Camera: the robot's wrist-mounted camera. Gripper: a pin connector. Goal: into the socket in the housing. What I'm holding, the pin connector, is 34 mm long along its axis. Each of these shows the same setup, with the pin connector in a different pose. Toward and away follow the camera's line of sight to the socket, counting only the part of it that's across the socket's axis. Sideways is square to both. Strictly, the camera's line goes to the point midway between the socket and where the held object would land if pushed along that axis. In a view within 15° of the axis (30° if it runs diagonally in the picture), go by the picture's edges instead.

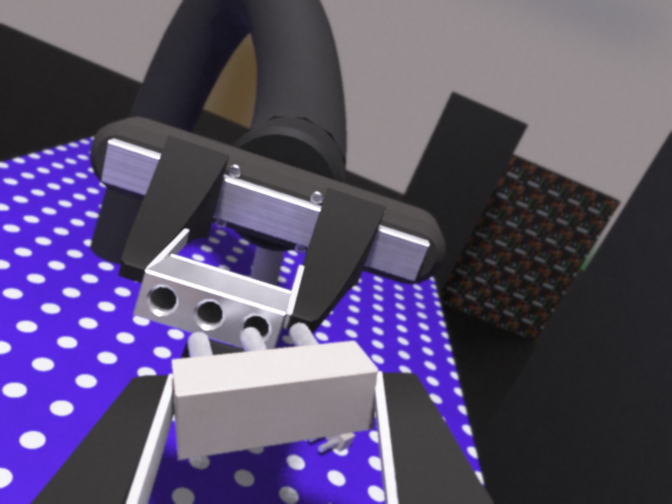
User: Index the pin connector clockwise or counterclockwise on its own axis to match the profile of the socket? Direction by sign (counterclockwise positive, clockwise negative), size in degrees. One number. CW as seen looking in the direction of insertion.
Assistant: -17
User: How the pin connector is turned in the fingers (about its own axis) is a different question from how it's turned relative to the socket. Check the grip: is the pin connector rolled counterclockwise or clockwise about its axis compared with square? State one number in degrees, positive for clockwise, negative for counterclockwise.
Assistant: 3
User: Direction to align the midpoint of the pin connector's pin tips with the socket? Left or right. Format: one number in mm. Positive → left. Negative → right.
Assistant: 11.2
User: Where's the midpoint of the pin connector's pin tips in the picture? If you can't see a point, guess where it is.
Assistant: [249, 336]

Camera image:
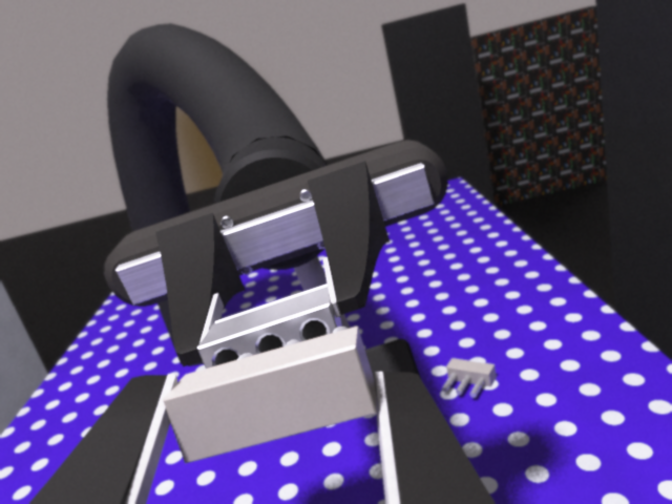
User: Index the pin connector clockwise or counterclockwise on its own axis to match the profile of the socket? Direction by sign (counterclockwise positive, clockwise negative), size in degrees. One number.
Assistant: 1
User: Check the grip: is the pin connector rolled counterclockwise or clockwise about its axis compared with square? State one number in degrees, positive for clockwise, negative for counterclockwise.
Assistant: -17
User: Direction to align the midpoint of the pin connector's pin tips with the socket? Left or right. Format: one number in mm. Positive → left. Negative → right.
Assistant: 5.9
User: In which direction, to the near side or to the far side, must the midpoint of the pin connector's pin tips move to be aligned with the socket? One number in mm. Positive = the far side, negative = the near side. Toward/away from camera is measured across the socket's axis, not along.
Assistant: 4.2
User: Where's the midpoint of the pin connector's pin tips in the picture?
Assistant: [294, 349]

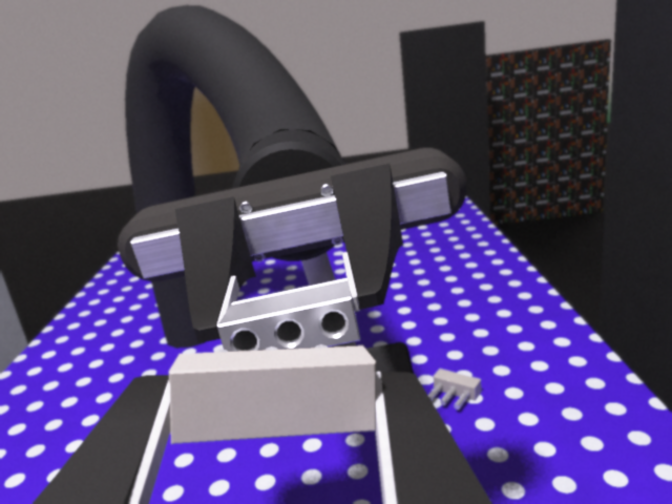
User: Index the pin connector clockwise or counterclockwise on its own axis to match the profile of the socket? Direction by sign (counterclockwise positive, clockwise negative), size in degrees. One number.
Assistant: 12
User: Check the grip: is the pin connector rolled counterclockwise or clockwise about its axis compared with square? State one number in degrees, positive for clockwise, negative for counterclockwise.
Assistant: 0
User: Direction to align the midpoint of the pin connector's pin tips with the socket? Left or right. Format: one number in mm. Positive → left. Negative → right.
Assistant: -2.9
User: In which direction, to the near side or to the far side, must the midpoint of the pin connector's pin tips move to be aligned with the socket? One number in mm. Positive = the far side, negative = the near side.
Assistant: -2.5
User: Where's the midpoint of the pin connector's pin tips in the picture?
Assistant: [271, 356]
